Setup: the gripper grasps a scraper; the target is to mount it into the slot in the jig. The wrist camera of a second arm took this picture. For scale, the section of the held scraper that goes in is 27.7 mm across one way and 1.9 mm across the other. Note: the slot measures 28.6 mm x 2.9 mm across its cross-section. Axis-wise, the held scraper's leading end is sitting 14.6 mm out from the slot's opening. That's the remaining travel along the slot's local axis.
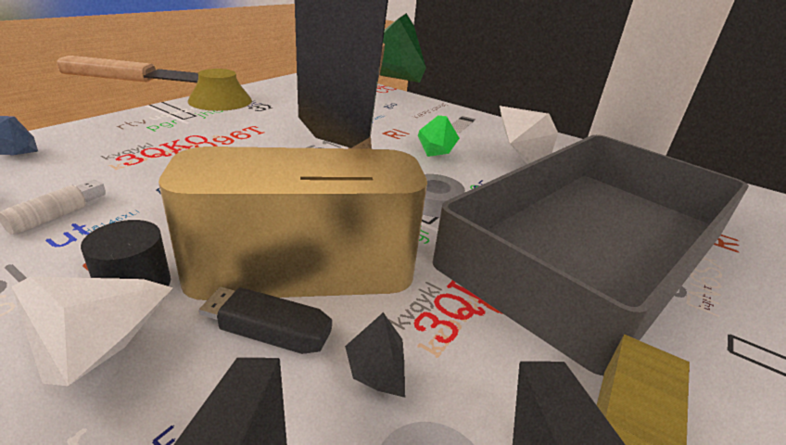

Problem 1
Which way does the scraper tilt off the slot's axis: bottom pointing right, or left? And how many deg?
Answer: Left, 1°

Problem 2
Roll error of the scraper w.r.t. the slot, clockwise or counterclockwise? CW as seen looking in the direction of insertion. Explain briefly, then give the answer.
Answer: Across its bottom, its midline runs from [316, 137] to [351, 147]
Matched to the slot, that would run from [314, 142] to [352, 142]
So it's rolled about 22° clockwise
Final answer: Clockwise

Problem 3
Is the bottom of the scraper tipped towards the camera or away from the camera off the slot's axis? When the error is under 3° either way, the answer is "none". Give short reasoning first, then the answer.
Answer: If it were straight, the scraper would be seen about 68° from end-on
It's seen about 49° from end-on
Its rear end leans 68 - 49 = 19° towards the camera, so its bottom points away from the camera
Final answer: Away

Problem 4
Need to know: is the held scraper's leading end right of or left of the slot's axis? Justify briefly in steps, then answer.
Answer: Bottom at [333, 142], slot at [337, 178]
Gap along the axis ≈ 14.6 mm
Pushed straight in, it lands at [332, 176]
Its miss has a component of 4.1 px left
Scale that way ≈ 2.52 px/mm
Offset = 4.1 / 2.52 = 1.6 mm
Final answer: Left

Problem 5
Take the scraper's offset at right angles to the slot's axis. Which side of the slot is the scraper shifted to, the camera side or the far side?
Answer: The far side, 1.5 mm.

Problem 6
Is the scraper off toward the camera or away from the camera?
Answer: away from the camera
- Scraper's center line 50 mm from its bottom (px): [339, 13]
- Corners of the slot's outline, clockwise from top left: [300, 176], [372, 177], [373, 180], [300, 180]
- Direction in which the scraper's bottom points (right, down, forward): [-0.12, 0.63, 0.76]
